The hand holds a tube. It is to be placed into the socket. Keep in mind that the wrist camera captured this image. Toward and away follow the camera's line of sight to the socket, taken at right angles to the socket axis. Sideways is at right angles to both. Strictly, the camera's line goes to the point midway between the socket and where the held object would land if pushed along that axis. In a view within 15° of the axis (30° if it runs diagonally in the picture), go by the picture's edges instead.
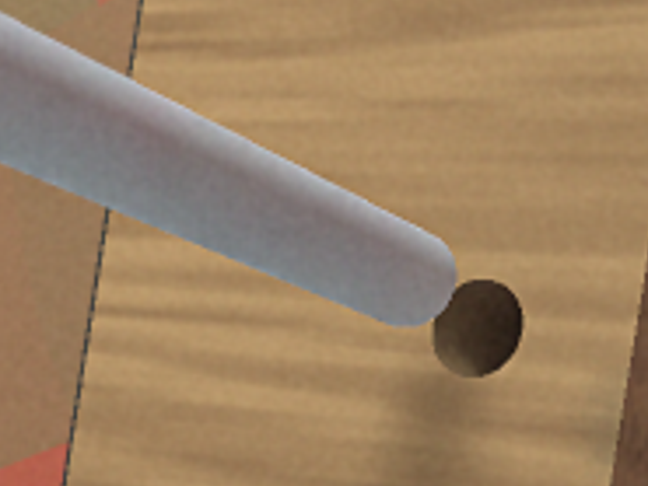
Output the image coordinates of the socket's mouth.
(476, 328)

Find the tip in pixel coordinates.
(408, 279)

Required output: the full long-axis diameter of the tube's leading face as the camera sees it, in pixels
100 px

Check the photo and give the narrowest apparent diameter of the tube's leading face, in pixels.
90 px

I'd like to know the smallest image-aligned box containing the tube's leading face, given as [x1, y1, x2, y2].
[362, 230, 456, 327]

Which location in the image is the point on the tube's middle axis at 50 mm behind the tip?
(68, 121)

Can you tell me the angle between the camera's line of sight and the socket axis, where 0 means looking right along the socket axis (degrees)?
31°

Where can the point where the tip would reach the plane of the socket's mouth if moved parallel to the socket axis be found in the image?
(466, 298)

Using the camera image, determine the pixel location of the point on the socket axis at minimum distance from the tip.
(418, 309)

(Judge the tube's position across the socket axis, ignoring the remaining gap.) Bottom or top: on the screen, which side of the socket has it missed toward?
top

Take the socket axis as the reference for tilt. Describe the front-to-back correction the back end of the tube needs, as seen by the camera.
Leaning away from the camera

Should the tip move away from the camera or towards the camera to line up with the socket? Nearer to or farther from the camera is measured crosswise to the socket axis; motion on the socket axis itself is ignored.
towards
